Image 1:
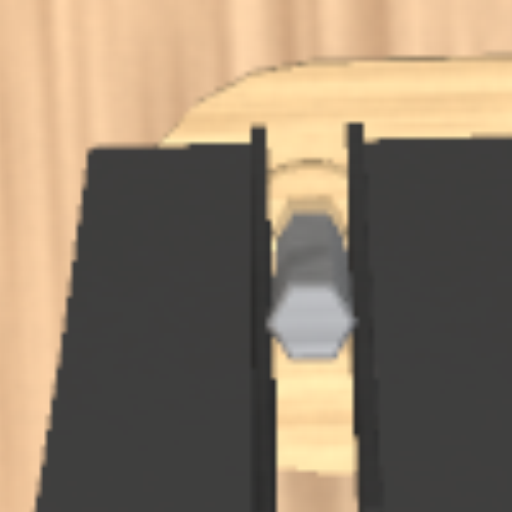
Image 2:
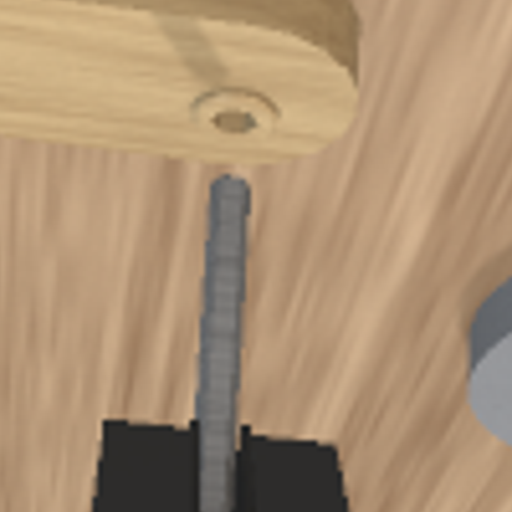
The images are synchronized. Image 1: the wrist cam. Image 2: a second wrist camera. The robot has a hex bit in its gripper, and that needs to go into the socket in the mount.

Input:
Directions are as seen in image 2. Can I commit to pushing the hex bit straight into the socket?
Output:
Yes. It's lined up and straight, so guide it straight in.
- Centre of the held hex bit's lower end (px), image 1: (311, 242)
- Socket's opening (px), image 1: (310, 232)
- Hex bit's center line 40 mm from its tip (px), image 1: (311, 315)
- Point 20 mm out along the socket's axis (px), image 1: (311, 263)
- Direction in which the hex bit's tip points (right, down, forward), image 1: [-0.05, -0.06, 1.00]
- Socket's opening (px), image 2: (234, 122)
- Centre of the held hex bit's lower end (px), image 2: (230, 183)
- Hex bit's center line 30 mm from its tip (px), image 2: (210, 502)
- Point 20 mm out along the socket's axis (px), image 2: (221, 323)
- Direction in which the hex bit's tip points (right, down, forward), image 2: [0.04, -0.92, 0.39]
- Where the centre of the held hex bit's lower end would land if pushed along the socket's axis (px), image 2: (234, 122)
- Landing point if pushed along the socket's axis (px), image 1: (310, 232)
